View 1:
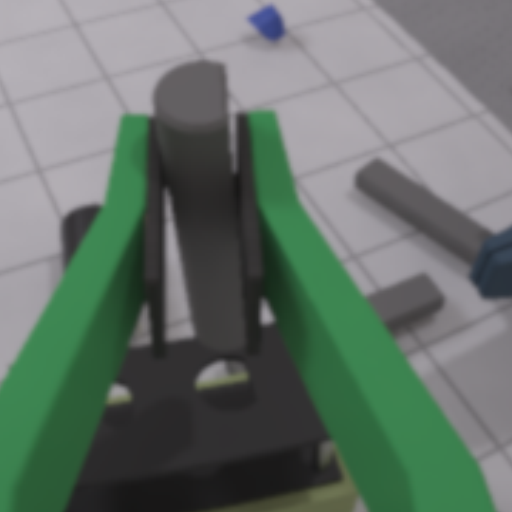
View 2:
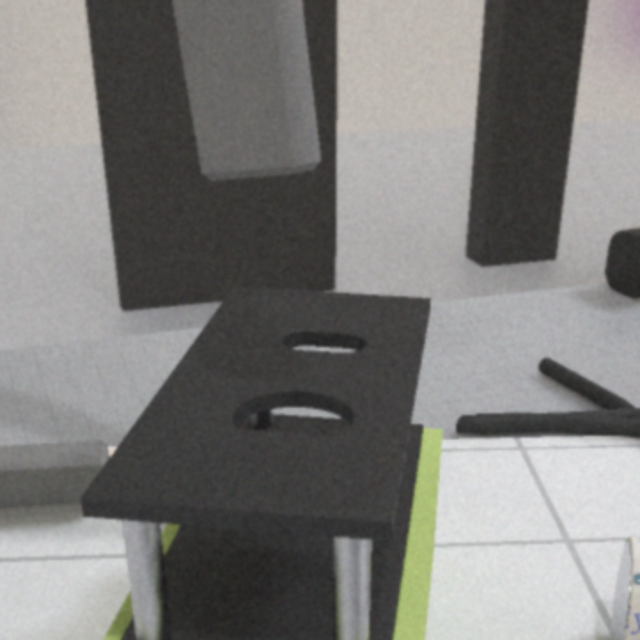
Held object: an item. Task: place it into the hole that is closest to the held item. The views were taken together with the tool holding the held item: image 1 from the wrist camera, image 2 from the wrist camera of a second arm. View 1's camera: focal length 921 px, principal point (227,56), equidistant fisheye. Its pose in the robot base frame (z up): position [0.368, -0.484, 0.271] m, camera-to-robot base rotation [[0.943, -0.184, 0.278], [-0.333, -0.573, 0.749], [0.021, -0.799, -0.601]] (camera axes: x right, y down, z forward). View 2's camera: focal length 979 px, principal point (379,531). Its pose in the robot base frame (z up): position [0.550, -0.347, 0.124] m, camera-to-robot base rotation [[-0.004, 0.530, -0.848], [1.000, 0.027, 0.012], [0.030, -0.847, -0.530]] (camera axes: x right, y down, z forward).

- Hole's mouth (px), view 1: (229,383)
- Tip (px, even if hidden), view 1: (225,322)
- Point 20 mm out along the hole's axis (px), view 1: (231,340)
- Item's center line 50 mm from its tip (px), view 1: (212,202)
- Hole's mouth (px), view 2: (293,416)
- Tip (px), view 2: (262,174)
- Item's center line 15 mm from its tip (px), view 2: (244,49)
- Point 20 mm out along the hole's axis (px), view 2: (291,284)
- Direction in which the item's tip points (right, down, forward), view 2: [0.10, 0.90, 0.42]
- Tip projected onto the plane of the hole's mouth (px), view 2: (270,405)
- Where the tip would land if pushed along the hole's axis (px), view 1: (222,397)
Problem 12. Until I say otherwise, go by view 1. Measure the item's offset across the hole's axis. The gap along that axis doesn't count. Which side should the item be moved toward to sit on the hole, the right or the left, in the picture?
right
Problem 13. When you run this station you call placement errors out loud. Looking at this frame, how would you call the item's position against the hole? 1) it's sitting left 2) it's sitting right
1
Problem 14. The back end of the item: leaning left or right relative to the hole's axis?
Left
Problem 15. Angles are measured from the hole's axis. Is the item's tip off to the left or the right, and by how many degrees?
The right, 4°
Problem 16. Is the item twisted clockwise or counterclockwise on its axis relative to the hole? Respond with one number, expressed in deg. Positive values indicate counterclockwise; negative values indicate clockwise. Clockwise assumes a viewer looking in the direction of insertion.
-11
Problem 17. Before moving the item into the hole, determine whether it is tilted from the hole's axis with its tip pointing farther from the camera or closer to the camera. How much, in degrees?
Farther, 10°
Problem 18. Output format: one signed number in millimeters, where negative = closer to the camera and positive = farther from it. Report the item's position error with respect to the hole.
-4.8
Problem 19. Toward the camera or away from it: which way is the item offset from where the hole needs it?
Toward
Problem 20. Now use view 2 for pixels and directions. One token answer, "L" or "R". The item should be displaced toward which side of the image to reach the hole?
R
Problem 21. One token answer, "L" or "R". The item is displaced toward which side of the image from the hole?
L
